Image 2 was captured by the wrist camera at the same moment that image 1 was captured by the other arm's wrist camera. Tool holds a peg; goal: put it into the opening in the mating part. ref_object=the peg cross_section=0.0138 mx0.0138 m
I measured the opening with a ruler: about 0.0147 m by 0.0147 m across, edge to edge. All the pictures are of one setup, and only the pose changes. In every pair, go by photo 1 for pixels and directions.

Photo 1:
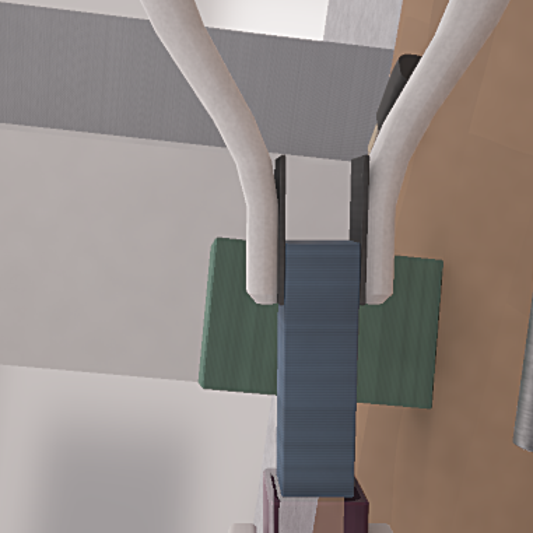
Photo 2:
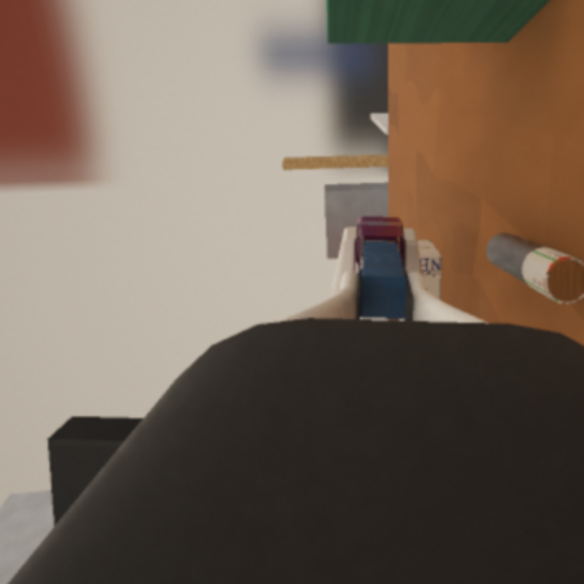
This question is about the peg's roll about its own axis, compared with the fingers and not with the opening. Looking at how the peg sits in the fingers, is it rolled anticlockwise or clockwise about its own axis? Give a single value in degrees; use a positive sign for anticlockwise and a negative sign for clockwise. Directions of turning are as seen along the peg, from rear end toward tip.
0.0

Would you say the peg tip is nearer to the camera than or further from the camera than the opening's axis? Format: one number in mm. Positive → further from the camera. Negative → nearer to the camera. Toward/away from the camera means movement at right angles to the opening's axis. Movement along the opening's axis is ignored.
0.0

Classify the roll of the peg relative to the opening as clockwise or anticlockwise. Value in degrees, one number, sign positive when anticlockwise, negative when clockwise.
0.0

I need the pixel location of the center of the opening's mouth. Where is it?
(313, 484)

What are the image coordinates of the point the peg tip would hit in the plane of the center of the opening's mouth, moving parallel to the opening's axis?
(313, 484)

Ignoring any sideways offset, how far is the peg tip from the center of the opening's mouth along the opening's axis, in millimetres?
0.2 mm

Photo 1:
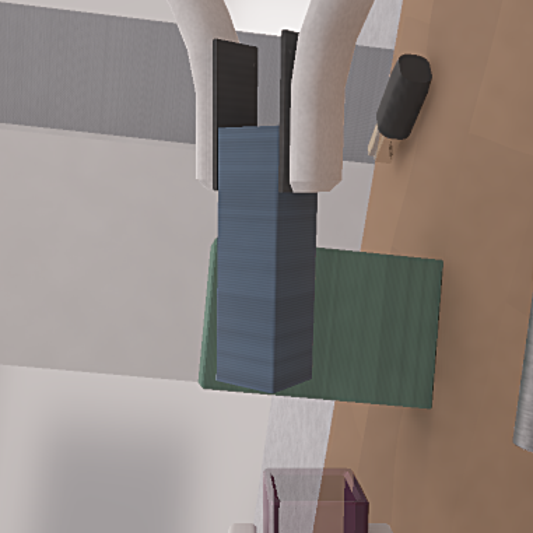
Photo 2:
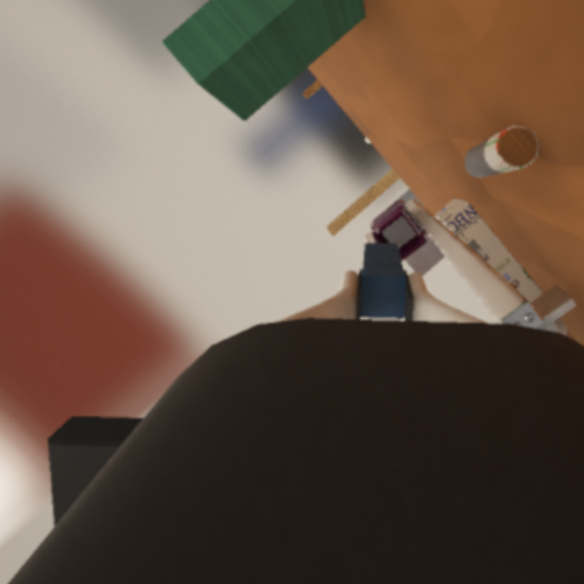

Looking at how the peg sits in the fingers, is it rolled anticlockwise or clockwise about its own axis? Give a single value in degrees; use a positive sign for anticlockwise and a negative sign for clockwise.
0.0

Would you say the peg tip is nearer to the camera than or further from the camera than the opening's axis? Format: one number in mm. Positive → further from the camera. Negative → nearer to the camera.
0.1

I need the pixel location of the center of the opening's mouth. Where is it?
(313, 484)

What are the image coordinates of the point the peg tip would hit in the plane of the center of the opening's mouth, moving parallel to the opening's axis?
(263, 482)

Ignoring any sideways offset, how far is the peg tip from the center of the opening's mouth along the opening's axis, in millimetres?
21.1 mm

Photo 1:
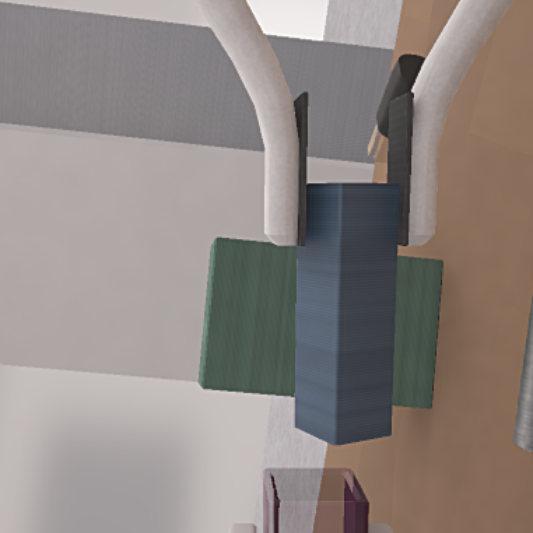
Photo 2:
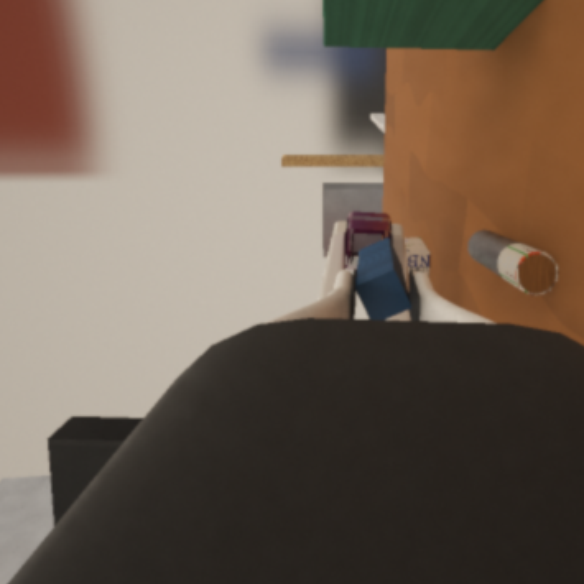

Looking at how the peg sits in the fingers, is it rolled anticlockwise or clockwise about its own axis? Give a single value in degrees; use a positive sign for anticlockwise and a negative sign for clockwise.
26.2

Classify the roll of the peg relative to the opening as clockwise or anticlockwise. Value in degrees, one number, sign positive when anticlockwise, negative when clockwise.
27.9

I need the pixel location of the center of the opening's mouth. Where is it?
(313, 484)

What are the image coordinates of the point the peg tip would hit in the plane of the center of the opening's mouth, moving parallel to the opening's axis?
(340, 484)

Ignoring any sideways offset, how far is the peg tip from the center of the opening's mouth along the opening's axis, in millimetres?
11.0 mm

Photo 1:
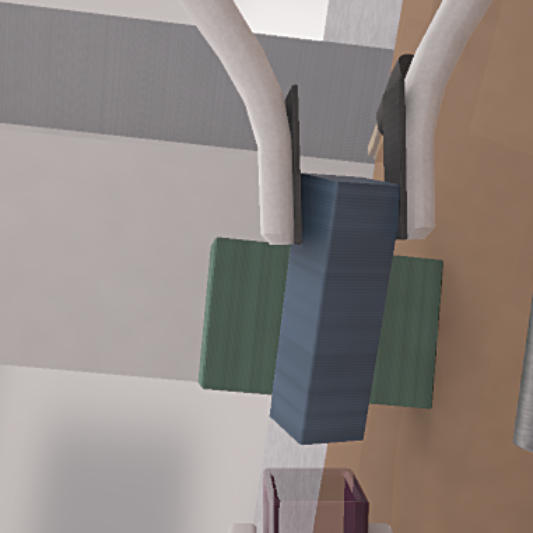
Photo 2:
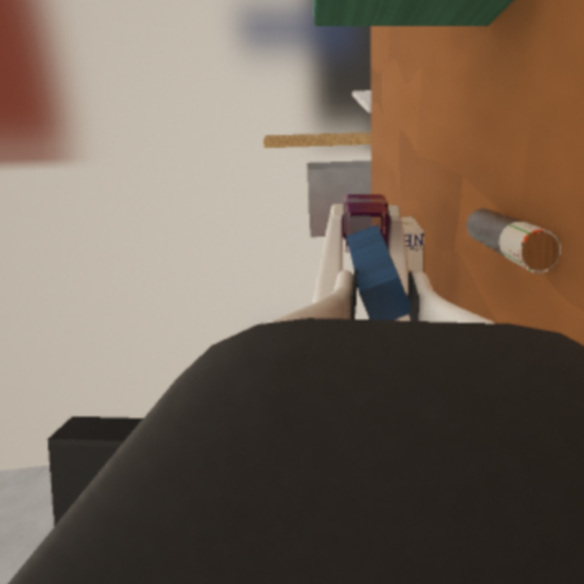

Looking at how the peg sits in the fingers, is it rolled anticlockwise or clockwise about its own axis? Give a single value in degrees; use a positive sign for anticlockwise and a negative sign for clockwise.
21.1

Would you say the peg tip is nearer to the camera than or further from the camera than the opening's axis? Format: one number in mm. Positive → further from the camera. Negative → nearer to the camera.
-1.7

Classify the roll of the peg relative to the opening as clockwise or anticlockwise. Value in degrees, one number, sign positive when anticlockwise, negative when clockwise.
21.8

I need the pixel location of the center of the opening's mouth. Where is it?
(313, 484)

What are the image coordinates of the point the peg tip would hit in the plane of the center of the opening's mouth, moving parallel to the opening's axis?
(314, 487)

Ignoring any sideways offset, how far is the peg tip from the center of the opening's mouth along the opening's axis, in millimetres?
12.2 mm

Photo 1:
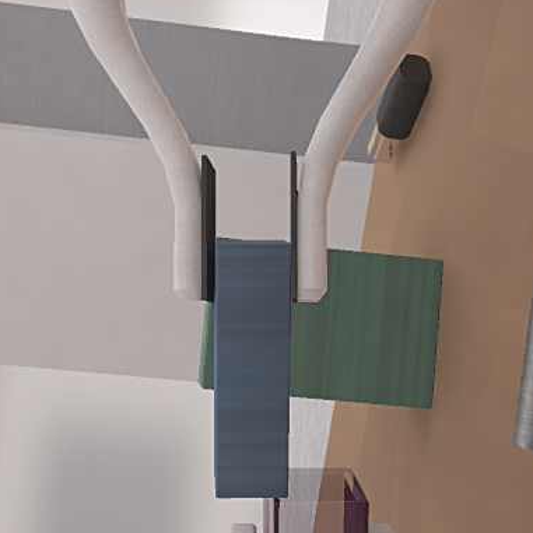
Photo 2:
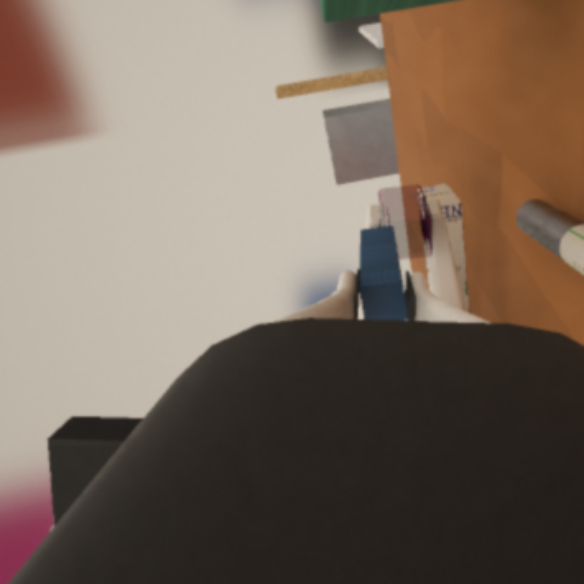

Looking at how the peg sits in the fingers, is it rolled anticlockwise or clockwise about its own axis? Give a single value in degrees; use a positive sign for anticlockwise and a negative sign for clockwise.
8.9

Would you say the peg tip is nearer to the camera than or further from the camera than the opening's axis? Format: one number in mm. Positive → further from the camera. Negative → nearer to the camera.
-1.7

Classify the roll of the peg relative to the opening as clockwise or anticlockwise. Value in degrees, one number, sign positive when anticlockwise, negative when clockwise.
1.3

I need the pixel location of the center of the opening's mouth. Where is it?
(313, 484)

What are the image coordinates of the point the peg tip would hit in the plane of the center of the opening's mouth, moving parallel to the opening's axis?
(249, 485)

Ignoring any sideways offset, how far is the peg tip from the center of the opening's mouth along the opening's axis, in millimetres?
0.1 mm
